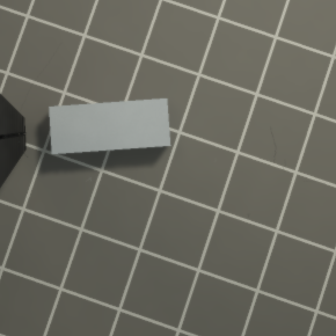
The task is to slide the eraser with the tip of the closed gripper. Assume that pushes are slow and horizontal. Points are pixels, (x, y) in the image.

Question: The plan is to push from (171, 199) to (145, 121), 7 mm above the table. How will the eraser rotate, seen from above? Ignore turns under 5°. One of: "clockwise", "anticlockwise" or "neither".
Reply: anticlockwise
